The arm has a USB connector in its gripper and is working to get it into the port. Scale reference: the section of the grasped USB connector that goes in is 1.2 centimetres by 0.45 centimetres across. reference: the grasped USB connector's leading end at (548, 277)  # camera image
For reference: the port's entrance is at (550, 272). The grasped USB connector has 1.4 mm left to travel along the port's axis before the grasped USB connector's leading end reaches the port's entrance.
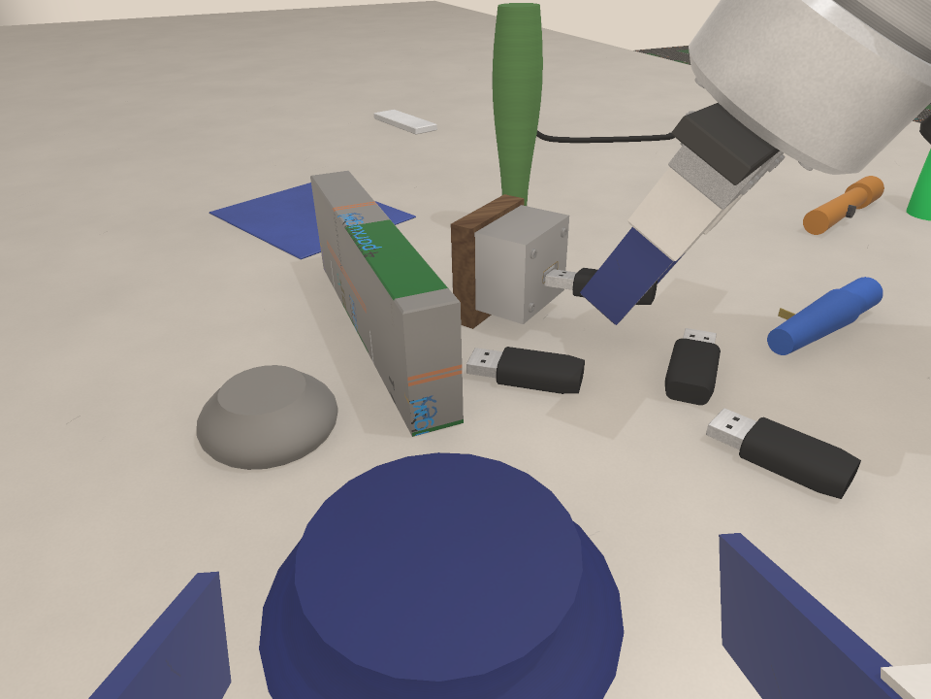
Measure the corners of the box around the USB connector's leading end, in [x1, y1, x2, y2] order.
[544, 269, 553, 286]
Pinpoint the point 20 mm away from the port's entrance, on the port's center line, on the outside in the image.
(594, 283)
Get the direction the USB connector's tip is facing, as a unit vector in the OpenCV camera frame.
[-0.92, -0.17, 0.34]
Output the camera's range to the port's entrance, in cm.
28.3 cm
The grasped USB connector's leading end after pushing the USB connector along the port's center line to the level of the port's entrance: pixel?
(545, 276)
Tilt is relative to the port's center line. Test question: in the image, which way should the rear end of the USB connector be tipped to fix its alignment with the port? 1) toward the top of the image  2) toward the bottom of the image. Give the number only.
2
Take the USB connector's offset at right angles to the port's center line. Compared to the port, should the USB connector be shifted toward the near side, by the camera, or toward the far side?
Toward the far side, 3.3 mm.
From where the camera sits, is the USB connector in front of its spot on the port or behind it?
in front
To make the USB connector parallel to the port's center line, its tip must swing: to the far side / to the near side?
far side
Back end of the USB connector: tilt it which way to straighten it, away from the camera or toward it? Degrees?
Toward the camera, 10°
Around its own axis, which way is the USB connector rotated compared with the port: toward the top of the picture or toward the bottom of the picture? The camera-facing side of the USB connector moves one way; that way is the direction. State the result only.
up
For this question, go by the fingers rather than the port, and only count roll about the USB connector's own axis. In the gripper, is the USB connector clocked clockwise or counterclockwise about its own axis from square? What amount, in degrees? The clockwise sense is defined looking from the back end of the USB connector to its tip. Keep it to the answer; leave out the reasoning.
7° clockwise
